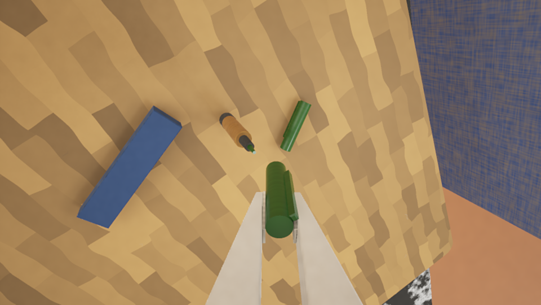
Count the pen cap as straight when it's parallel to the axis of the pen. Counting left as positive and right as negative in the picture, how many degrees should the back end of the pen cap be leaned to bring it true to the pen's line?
-20°
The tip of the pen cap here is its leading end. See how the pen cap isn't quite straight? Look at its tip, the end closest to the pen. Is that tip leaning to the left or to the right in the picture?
Right
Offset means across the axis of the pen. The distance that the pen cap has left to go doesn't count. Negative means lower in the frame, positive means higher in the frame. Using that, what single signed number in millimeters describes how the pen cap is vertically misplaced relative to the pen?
+1.7 mm
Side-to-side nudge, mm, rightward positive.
-1.9 mm
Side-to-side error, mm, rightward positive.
1.9 mm
